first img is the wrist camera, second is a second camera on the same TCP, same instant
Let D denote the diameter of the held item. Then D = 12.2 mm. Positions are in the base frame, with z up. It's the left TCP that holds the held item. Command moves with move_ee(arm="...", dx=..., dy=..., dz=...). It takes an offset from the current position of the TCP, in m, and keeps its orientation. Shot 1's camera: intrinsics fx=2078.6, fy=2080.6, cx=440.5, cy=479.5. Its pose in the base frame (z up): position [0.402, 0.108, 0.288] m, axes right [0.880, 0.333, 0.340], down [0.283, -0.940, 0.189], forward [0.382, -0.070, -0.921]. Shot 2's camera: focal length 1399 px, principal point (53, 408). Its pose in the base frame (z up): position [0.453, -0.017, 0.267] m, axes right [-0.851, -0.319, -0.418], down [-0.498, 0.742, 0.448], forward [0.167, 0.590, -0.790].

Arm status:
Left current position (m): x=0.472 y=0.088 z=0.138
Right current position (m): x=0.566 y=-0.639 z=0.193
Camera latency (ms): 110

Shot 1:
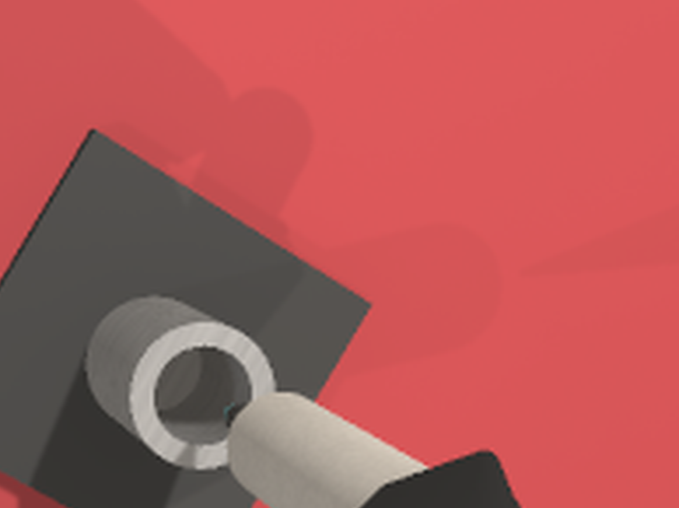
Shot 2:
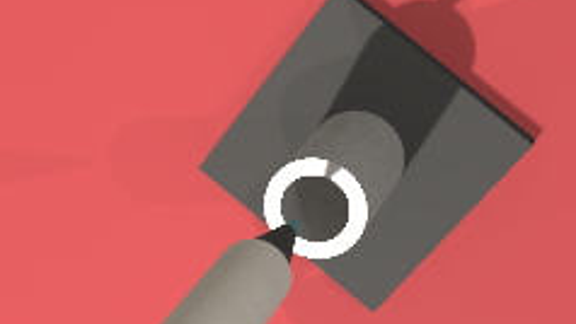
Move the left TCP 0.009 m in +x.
move_ee(arm="left", dx=0.009, dy=0.000, dz=0.000)
